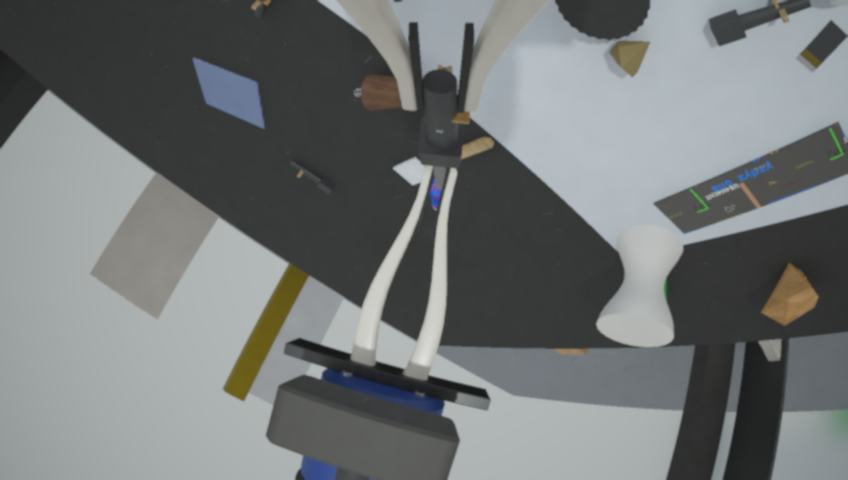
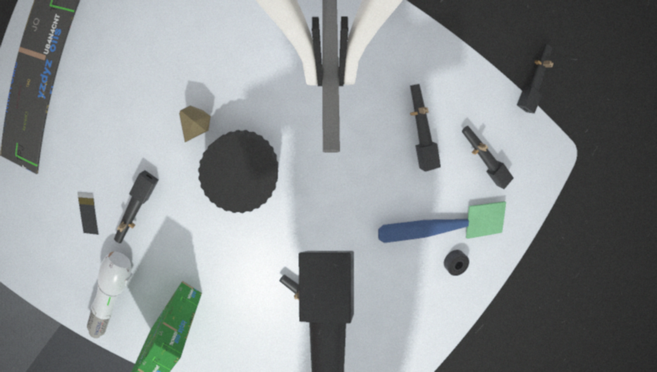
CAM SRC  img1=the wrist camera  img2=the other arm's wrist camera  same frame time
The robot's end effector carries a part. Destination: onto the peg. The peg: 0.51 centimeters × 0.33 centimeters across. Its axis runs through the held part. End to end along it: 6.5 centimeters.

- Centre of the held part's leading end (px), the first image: [441, 150]
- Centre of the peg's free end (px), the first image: [439, 165]
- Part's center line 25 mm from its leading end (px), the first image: [441, 131]
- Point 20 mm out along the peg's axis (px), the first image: [438, 155]
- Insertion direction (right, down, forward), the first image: [0.06, 0.04, 1.00]
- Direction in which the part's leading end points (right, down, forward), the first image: [0.06, 0.04, 1.00]
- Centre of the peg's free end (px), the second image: [331, 151]
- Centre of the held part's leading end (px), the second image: [327, 251]
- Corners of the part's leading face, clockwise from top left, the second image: [297, 252], [307, 250], [354, 250], [350, 252]
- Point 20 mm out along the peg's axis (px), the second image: [331, 220]
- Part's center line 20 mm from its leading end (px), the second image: [327, 320]
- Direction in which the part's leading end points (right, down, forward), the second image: [0.00, -0.99, 0.16]
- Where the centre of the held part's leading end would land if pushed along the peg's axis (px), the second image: [327, 151]
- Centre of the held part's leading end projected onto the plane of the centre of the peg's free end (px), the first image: [442, 166]
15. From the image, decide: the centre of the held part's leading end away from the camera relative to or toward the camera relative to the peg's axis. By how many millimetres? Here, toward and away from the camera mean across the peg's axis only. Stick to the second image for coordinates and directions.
0 mm
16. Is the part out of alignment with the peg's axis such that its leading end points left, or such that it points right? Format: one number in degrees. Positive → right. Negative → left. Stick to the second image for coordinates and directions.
0
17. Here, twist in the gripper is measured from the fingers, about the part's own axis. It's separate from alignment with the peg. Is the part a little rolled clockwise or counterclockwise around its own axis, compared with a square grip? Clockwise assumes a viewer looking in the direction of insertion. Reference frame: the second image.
Clockwise
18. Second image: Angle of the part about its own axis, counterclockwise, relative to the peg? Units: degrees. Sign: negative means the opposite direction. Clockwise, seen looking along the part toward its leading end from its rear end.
8
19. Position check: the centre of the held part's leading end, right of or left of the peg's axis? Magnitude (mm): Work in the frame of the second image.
1 mm left
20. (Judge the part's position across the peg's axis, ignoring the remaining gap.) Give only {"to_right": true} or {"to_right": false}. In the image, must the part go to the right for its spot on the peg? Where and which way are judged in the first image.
{"to_right": false}
